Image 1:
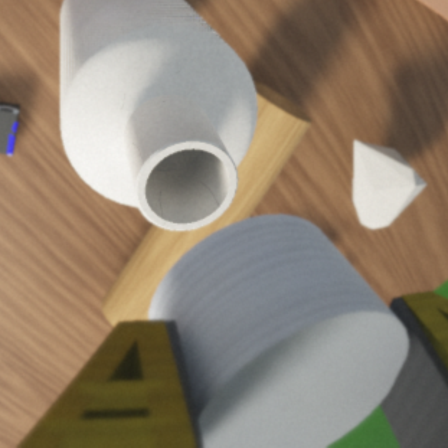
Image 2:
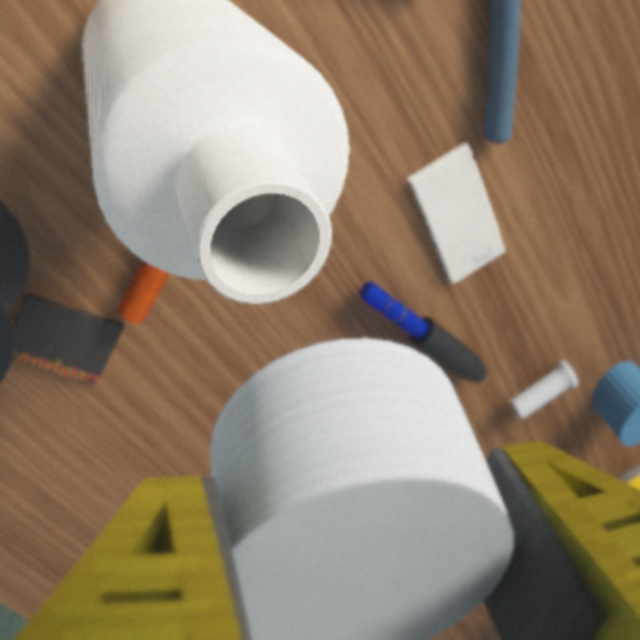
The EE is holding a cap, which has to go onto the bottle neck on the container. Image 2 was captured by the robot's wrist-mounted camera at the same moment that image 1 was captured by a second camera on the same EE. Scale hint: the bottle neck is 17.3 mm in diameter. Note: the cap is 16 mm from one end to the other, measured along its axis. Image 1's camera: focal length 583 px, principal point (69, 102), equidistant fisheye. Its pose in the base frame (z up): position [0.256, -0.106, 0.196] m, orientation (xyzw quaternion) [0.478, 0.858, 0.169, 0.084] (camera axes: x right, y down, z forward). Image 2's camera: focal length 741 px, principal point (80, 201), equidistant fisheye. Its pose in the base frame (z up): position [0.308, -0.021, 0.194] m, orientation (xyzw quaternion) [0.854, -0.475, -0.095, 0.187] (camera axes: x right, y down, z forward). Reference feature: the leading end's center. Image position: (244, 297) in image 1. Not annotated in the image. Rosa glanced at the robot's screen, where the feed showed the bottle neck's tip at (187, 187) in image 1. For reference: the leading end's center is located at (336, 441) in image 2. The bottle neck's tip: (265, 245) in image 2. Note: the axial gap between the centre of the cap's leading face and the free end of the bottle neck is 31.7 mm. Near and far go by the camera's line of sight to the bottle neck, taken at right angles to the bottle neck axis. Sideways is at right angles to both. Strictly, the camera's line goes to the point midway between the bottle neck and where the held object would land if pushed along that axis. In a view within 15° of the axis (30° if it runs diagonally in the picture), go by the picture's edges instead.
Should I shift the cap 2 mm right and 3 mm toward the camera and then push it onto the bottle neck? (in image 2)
No. Swing the cap's rear end 7° right and 4° away from the camera, pivoting on its leading end. Then make that move, and slide it straight on.
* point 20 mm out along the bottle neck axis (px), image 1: (216, 261)
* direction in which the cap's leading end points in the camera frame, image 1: [-0.15, -0.37, 0.92]
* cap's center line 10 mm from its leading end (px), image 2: (354, 522)
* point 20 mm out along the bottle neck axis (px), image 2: (311, 337)
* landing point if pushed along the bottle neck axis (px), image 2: (261, 270)
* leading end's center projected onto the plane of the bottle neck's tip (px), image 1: (191, 168)
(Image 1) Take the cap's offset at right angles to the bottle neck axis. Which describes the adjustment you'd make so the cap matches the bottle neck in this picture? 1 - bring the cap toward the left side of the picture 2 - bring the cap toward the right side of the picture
1
